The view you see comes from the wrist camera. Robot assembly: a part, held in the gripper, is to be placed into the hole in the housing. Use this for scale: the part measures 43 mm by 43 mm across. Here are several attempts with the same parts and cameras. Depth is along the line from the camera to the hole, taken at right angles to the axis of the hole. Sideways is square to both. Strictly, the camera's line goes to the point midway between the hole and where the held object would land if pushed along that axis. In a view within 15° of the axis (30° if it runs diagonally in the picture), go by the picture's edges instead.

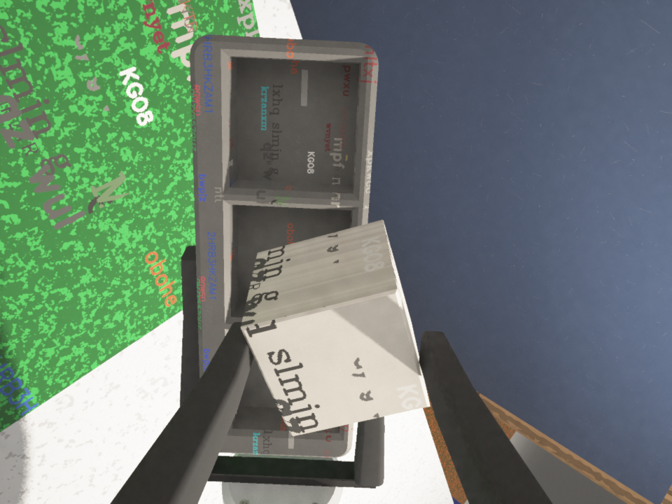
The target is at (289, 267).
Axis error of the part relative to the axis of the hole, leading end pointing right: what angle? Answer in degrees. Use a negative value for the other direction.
-3

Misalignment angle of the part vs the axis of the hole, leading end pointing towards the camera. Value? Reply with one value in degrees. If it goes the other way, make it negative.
11

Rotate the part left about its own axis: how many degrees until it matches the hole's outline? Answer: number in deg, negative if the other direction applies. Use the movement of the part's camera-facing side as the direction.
-19

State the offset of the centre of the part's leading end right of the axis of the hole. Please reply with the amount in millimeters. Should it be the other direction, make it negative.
18.0
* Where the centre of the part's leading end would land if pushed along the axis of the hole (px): (337, 274)
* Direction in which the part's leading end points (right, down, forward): [-0.01, -0.49, 0.87]

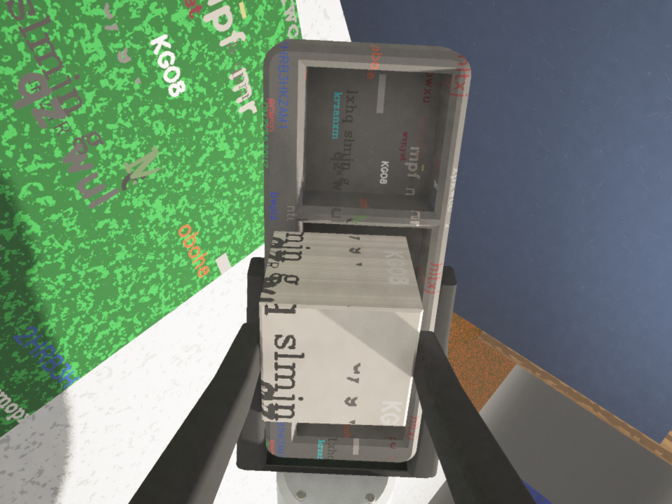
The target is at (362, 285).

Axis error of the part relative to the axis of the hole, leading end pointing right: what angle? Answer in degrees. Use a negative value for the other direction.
0

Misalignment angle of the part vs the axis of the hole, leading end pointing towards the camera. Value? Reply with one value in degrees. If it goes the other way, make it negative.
5

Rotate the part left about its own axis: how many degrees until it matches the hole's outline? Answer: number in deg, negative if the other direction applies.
0

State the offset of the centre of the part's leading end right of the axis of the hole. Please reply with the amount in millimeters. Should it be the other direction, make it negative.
-9.0
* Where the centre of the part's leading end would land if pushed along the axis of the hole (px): (337, 282)
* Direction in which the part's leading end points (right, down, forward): [0.00, -0.49, 0.87]

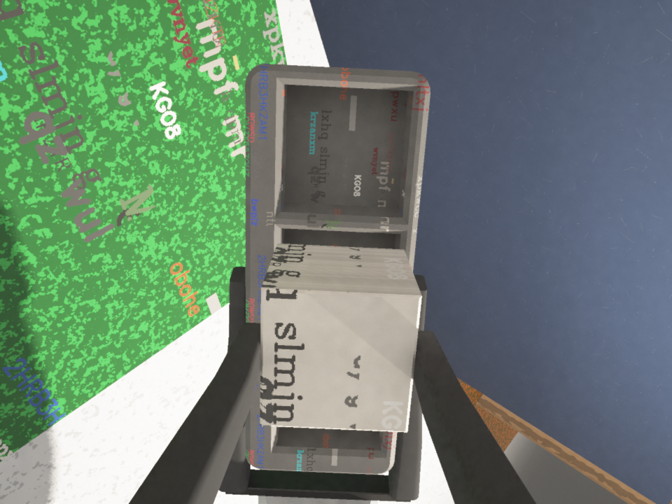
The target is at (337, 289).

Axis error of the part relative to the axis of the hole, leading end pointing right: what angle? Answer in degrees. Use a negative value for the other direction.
0

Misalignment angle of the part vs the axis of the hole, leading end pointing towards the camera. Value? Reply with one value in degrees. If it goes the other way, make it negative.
0

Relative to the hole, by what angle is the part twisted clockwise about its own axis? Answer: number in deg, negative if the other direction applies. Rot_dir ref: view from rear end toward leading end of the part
0

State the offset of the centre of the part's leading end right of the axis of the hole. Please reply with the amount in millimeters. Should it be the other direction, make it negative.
0.0
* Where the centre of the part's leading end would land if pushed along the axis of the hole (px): (337, 289)
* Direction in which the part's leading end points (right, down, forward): [0.00, -0.31, 0.95]

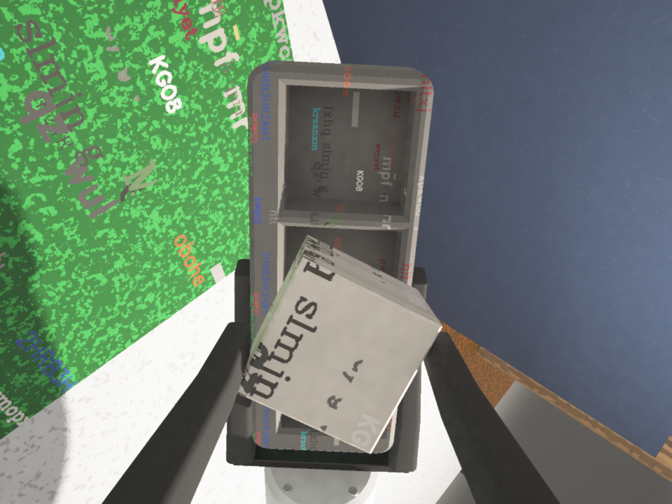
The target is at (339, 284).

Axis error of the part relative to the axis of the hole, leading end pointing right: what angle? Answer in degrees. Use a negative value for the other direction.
-2

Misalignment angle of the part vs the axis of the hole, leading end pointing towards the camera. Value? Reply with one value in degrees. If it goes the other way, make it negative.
-13

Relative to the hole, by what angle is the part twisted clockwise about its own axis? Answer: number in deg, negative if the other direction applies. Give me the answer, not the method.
24

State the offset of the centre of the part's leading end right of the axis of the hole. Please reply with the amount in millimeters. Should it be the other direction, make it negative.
-1.8
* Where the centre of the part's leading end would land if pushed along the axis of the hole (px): (335, 289)
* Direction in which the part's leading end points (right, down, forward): [-0.02, -0.18, 0.98]

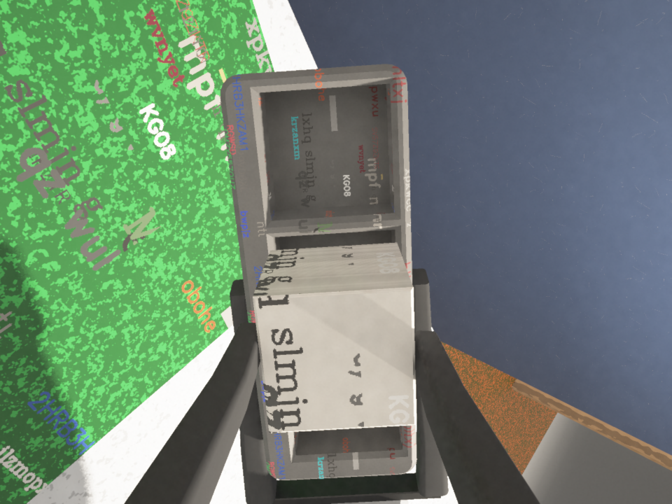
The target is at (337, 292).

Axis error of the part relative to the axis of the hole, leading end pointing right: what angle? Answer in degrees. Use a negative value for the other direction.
0

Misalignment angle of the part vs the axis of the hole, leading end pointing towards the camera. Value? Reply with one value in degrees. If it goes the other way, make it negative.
0

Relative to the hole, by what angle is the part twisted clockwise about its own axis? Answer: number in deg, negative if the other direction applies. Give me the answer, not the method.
0

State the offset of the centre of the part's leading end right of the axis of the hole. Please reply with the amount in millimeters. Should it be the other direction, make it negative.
0.0
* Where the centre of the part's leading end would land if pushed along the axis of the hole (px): (337, 291)
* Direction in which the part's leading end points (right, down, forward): [0.00, -0.31, 0.95]

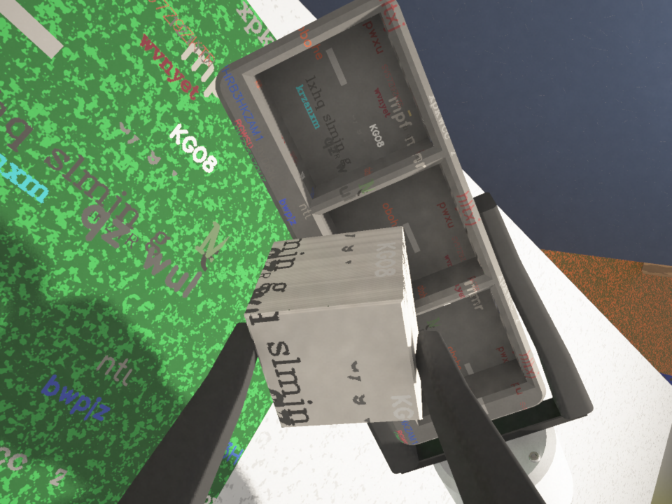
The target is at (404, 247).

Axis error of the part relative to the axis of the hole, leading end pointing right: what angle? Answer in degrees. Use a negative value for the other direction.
4

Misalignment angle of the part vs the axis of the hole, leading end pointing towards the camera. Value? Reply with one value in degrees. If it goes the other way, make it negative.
7

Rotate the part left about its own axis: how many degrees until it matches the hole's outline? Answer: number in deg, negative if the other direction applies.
15

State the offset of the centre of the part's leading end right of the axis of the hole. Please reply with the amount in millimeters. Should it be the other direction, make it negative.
-20.1
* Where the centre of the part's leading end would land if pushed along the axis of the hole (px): (349, 277)
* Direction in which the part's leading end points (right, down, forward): [0.10, -0.50, 0.86]

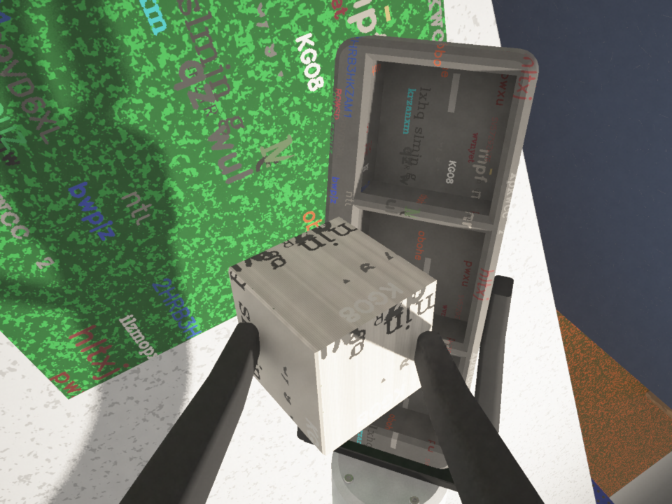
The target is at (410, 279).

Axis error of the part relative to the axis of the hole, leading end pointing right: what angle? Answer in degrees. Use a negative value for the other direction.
25

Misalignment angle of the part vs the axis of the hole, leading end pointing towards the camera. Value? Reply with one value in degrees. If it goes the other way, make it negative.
23

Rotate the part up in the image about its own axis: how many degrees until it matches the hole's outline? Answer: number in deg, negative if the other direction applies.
2

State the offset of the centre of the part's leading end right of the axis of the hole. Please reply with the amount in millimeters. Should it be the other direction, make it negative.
-4.9
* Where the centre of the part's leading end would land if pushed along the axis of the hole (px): (400, 270)
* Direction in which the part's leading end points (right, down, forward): [0.78, -0.39, 0.49]

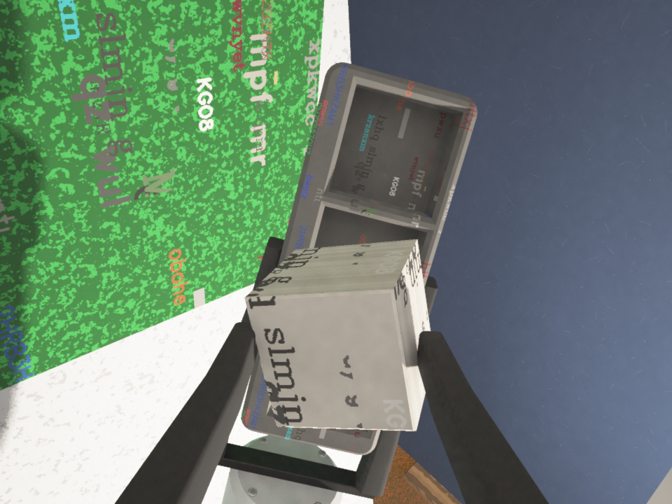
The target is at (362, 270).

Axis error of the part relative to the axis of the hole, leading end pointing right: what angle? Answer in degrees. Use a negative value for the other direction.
18

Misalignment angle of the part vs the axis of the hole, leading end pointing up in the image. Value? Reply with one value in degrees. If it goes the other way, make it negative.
8

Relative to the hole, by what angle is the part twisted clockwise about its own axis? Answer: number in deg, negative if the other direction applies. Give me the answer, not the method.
-24

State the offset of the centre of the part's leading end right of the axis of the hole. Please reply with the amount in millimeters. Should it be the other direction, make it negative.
-2.1
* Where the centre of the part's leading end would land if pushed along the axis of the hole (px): (357, 273)
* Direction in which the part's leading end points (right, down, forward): [0.28, -0.33, 0.90]
